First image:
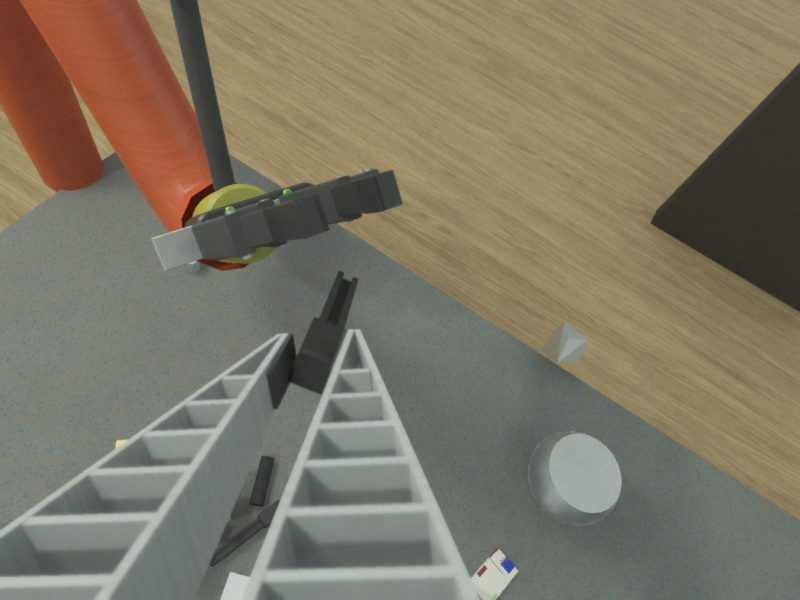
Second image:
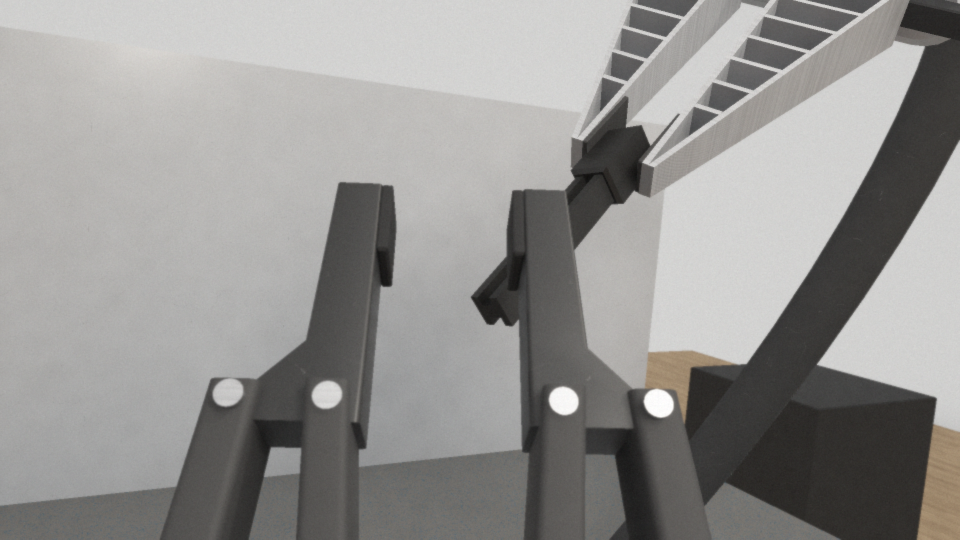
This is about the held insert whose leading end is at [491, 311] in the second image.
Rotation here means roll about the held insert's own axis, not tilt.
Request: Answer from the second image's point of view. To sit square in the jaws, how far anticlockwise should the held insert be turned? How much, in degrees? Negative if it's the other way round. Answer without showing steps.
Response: -29

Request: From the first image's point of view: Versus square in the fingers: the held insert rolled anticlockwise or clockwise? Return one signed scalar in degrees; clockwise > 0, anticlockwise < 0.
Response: 29

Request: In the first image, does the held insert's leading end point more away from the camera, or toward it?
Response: Away

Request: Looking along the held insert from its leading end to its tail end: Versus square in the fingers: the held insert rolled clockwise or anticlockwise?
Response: Anticlockwise

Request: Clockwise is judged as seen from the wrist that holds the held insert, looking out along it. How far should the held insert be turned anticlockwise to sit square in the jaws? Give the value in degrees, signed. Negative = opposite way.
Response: 29
